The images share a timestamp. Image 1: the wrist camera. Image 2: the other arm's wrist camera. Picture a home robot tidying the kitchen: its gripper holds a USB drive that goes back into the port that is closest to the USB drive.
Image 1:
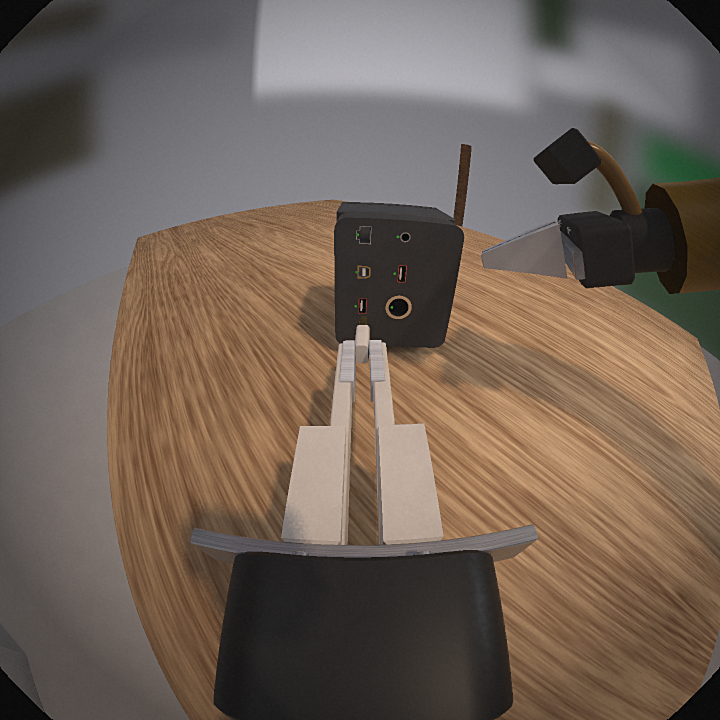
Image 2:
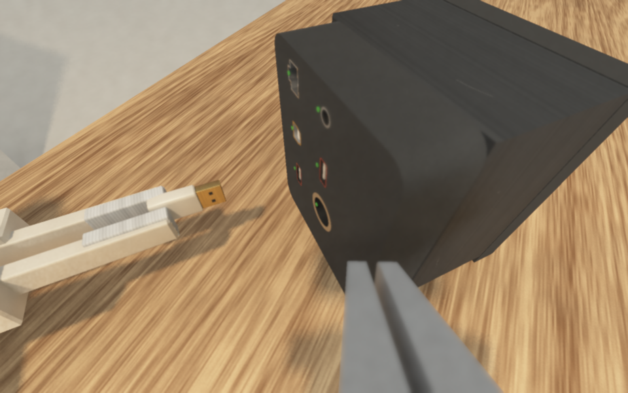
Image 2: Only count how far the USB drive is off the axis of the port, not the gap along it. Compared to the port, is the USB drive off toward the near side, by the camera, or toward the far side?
Toward the near side, 5.7 mm.
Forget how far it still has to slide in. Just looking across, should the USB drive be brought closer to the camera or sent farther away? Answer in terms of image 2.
farther away
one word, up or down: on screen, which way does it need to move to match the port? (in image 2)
down
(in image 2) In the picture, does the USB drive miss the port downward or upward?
It misses upward in the picture.
